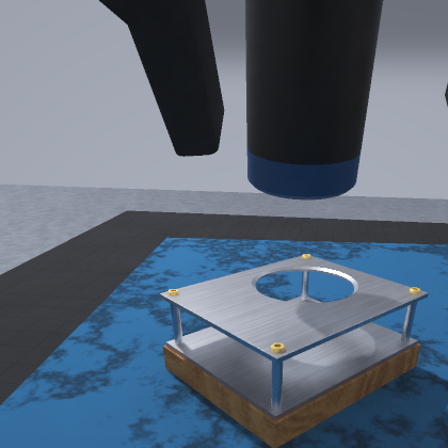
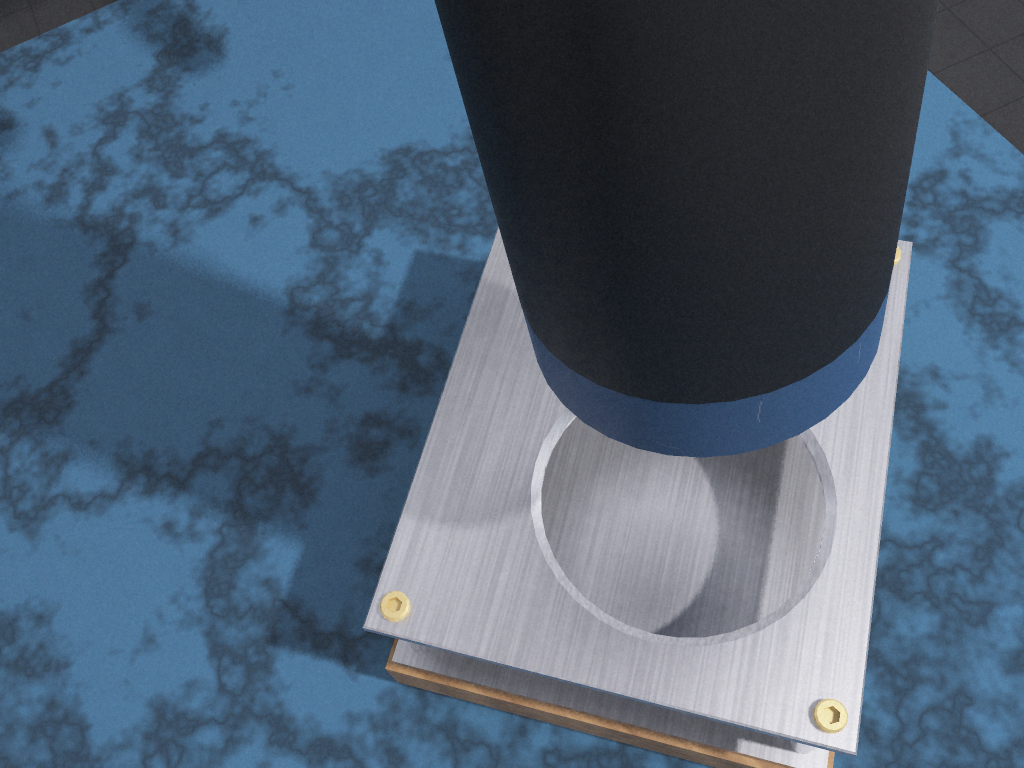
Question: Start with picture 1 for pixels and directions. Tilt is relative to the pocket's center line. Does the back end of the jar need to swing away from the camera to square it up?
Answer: Yes
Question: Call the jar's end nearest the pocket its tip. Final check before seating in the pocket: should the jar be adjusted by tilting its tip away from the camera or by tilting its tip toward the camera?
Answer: It should be adjusted by tilting its tip 10° toward the camera.
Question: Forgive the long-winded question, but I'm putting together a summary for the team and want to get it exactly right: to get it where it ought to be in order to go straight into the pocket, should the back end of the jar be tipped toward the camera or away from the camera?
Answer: Away
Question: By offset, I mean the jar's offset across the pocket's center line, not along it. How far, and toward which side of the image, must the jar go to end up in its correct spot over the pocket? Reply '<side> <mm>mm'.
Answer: right 4.6mm
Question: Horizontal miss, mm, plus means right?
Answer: -4.6 mm
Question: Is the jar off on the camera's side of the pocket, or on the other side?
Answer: the camera's side
